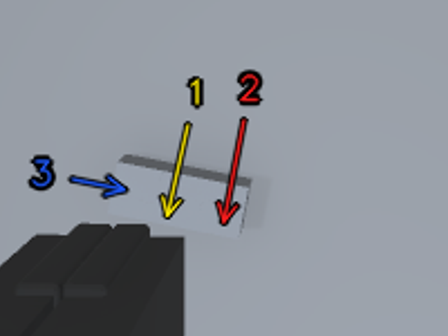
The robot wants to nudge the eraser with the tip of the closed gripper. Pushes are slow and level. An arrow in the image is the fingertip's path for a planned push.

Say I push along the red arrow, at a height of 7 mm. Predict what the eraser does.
It slides, and turns clockwise by about 50° (seen from above).
